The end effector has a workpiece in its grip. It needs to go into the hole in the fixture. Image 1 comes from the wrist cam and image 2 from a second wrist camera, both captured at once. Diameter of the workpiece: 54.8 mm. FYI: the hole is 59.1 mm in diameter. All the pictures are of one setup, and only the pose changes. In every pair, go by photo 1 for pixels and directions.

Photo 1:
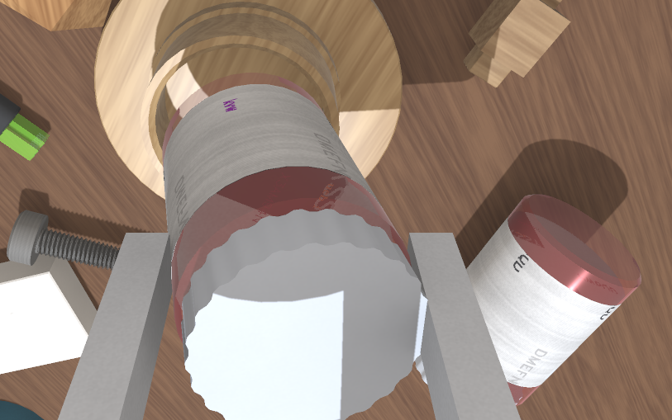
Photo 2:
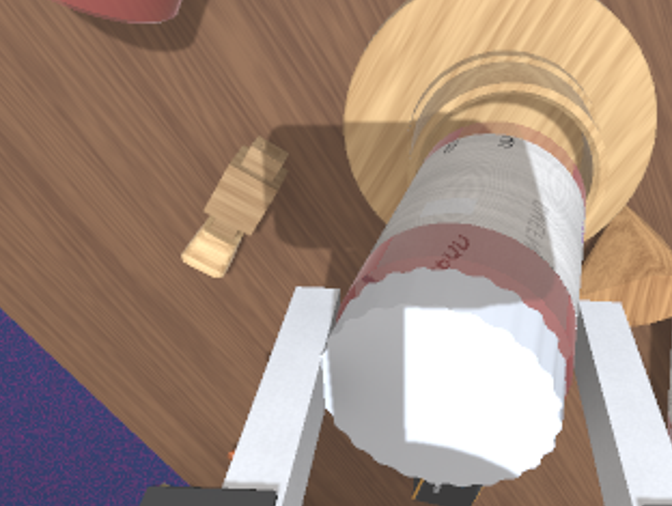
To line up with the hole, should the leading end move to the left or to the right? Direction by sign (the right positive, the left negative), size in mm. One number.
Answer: -3.2
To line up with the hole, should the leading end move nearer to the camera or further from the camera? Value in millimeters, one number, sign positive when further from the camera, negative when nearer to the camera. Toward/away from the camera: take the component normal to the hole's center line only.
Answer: 0.6
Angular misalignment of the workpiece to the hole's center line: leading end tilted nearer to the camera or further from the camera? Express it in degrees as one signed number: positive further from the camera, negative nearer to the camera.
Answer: 3

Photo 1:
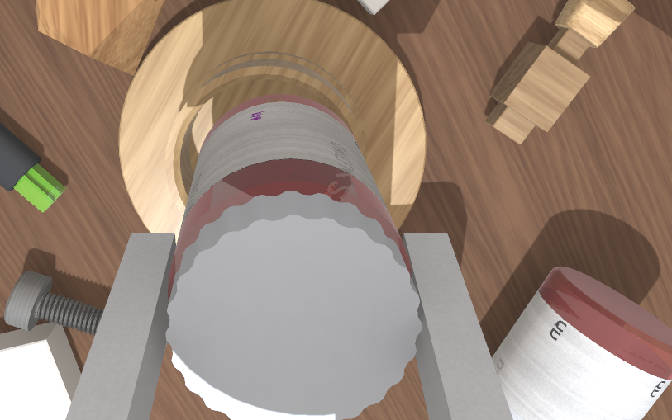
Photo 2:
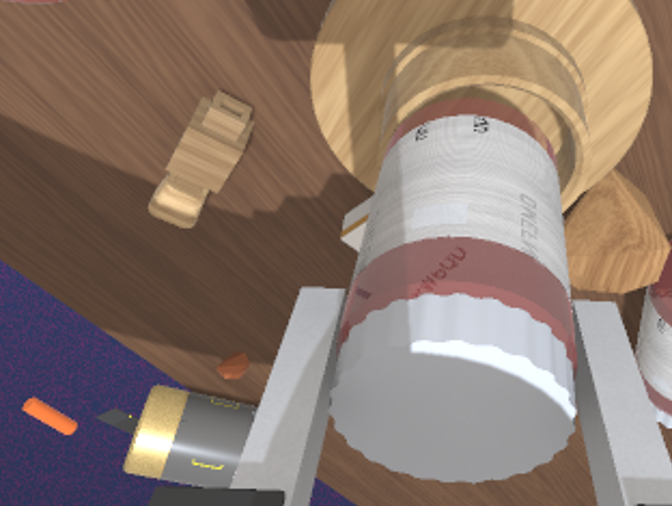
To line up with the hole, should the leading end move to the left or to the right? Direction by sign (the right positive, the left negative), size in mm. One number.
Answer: -4.8
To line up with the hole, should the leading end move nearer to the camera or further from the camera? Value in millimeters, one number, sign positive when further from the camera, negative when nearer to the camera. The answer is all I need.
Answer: -0.3
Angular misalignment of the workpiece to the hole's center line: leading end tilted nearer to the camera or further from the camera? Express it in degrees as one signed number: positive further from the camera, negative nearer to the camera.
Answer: -5

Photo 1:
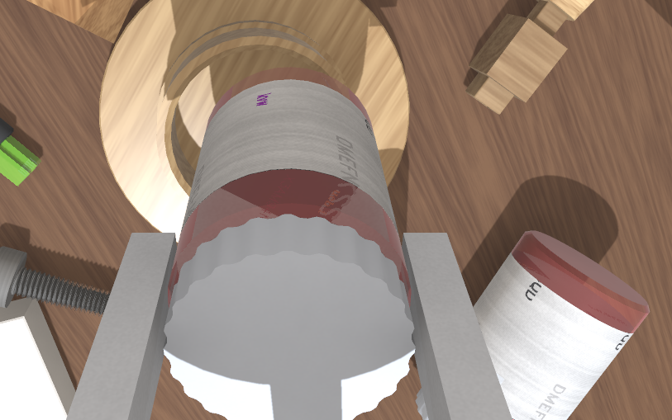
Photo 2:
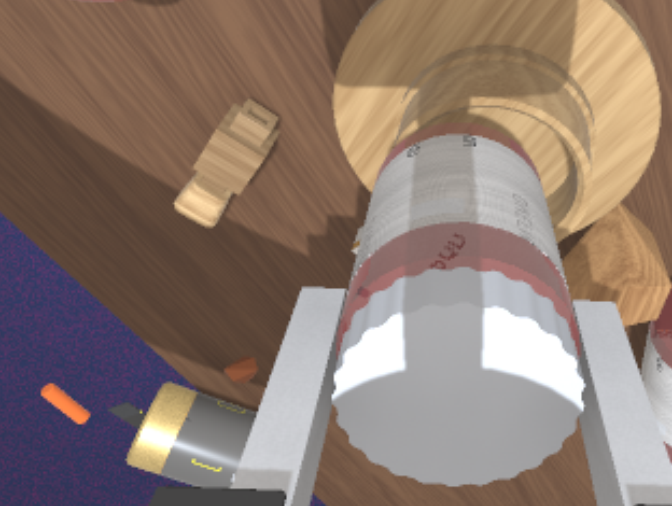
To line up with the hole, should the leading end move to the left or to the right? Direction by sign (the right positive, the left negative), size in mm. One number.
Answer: -9.1
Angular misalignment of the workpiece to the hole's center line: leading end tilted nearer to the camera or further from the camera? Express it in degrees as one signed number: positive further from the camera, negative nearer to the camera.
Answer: -10
